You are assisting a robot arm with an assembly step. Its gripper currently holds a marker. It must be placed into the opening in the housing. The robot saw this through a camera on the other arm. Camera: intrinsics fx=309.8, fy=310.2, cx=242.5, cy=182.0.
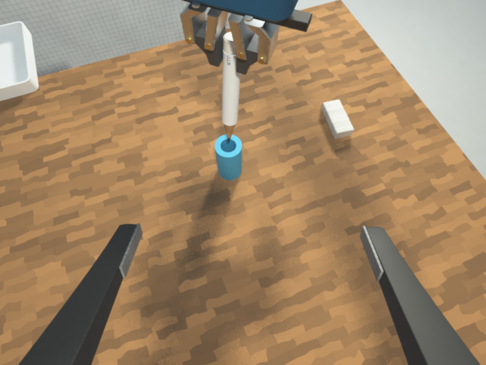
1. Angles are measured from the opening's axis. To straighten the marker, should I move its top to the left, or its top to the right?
Top to the left

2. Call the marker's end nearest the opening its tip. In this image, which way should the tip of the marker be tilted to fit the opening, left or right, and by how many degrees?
Right, 4 degrees

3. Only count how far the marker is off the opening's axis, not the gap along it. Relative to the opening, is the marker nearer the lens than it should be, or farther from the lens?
Nearer

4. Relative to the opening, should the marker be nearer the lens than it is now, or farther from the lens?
Farther

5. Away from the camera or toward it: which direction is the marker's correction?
Away from the camera.

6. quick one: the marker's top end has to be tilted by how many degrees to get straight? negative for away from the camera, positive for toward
+10°

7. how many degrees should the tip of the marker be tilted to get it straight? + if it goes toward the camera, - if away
-10°

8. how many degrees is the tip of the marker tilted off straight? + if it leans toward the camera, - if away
+10°
